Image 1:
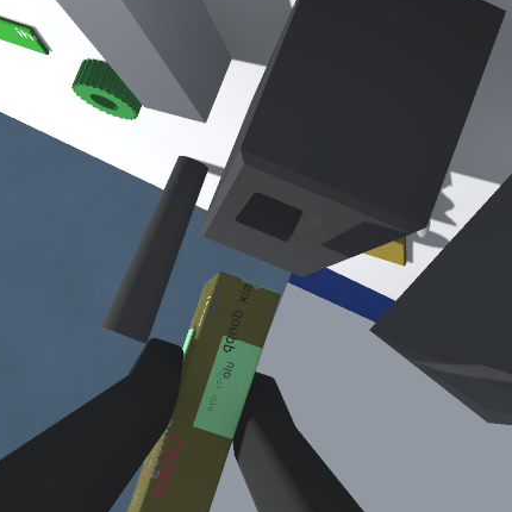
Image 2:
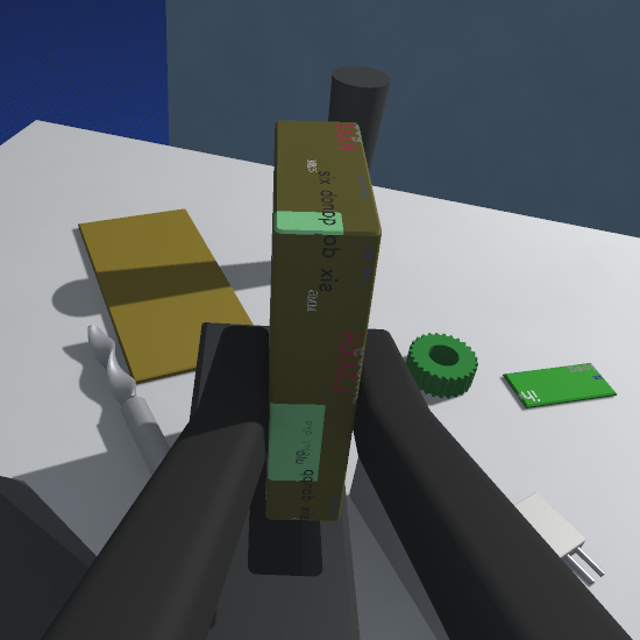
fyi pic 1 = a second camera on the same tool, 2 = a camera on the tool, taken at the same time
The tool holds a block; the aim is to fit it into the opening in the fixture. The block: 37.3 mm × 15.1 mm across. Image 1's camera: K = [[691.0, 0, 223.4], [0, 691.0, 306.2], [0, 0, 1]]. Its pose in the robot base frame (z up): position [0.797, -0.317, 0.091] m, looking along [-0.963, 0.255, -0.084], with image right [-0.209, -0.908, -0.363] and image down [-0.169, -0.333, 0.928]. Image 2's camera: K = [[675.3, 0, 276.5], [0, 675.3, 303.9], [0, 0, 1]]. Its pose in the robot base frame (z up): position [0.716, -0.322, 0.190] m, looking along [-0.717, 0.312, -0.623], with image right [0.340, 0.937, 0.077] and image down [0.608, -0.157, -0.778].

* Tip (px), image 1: (239, 287)
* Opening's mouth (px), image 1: (274, 220)
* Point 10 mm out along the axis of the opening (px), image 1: (259, 256)
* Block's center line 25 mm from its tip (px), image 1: (207, 382)
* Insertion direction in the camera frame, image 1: [0.36, -0.93, 0.08]
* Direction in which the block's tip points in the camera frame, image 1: [0.32, -0.94, 0.08]
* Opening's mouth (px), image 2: (284, 499)
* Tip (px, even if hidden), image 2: (300, 448)
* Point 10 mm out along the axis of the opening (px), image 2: (288, 474)
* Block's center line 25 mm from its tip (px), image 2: (306, 368)
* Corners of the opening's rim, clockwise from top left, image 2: (252, 435), (315, 438), (323, 576), (247, 574)
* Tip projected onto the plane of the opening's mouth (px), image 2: (292, 500)
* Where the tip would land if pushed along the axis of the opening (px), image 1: (266, 217)

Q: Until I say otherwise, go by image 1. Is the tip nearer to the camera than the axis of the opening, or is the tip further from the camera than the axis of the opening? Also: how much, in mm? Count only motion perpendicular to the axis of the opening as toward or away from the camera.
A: 0.2 mm nearer

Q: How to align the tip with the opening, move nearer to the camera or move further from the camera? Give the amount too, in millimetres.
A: 0.2 mm further

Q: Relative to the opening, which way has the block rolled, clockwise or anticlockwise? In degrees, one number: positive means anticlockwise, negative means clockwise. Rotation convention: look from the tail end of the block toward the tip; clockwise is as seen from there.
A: -0.2

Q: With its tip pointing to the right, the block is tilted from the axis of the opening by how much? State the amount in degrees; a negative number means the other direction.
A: -2.8

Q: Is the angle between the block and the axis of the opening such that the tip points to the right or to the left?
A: Left

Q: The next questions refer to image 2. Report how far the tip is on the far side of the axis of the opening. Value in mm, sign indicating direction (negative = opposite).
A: 0.3

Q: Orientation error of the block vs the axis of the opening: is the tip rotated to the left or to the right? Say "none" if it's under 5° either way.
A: none

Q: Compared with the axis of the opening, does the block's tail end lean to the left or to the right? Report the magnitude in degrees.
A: 2.8° left
